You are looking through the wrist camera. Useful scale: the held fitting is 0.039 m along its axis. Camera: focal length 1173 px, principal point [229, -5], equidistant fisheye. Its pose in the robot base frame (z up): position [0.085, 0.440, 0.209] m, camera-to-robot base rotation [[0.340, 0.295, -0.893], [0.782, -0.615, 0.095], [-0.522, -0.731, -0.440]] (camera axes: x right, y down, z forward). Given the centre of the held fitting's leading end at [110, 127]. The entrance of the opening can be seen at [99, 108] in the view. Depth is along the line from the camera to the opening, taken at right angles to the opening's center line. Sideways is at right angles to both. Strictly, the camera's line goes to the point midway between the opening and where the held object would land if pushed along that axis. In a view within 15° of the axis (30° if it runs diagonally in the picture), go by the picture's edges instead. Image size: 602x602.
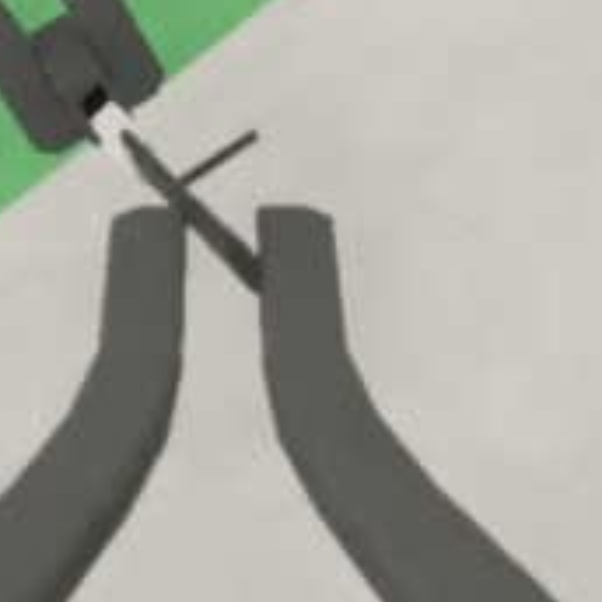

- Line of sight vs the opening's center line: 25.2°
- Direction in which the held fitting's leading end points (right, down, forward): [-0.39, -0.21, 0.90]
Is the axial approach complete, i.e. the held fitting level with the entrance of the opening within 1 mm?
No
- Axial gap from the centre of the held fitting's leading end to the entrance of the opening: 6 mm
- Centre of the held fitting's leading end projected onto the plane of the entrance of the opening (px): [99, 109]
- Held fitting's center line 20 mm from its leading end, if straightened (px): [157, 201]
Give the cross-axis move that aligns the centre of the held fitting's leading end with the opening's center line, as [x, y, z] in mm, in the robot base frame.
[0.0, 0.0, 0.1]
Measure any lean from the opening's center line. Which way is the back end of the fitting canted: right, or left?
It's canted right.
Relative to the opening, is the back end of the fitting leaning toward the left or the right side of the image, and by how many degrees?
Toward the right side, 5.2 degrees
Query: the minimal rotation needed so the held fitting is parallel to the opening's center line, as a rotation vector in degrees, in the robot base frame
[0, 1, -5]
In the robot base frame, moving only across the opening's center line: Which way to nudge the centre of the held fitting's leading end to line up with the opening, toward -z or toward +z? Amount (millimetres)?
0 mm
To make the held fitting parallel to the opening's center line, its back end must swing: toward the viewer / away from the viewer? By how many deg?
Away, 1.3°
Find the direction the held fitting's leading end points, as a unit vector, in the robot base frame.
[-0.99, -0.09, -0.04]
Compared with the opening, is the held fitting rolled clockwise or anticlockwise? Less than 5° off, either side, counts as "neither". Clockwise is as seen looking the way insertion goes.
neither
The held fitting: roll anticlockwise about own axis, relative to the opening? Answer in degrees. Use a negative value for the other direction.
-1.1
